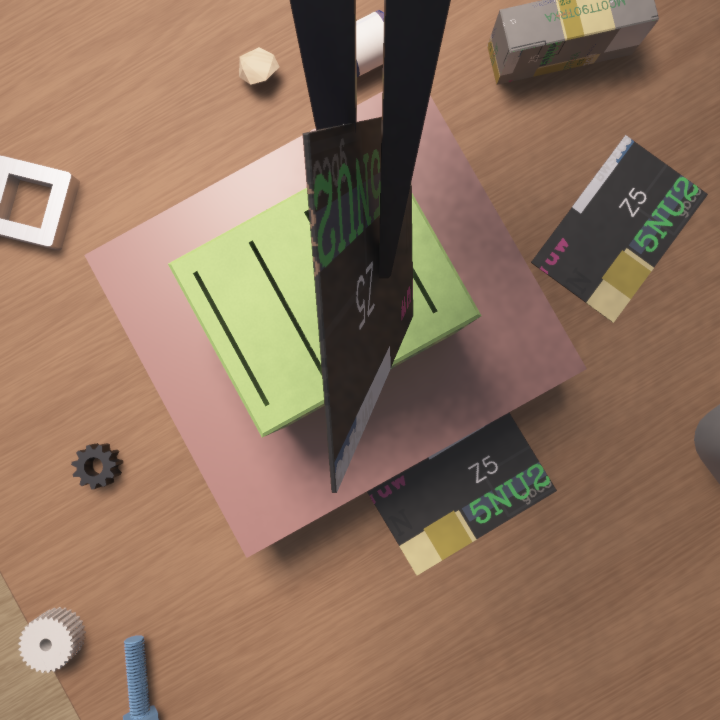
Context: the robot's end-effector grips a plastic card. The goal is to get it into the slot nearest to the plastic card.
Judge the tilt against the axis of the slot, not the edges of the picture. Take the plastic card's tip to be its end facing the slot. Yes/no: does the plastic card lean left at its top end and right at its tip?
yes
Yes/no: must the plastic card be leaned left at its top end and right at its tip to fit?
no
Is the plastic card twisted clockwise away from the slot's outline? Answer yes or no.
Yes
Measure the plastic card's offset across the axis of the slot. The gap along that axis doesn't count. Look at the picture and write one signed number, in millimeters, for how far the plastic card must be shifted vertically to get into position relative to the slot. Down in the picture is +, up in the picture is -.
-6 mm
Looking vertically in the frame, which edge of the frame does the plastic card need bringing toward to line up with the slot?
The top edge
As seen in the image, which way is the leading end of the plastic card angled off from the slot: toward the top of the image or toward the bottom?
top
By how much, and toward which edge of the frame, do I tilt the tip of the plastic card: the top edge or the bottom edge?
26° toward the bottom edge
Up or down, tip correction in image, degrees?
Down 26°
